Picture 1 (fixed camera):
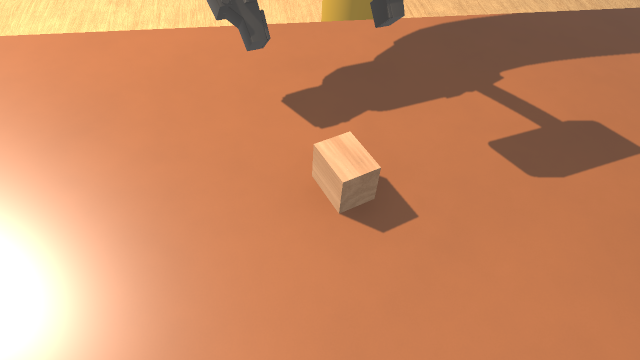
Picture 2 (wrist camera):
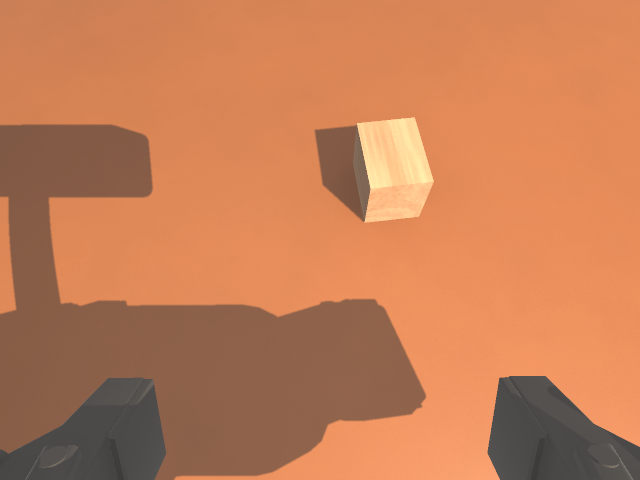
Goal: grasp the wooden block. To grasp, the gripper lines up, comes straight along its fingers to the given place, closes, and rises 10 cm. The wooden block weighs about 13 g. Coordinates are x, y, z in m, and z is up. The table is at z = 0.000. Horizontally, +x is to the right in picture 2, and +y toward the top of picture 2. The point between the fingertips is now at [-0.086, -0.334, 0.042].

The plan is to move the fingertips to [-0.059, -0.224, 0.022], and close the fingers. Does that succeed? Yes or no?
Yes

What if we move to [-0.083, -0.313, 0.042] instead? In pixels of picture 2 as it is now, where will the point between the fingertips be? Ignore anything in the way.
[336, 332]
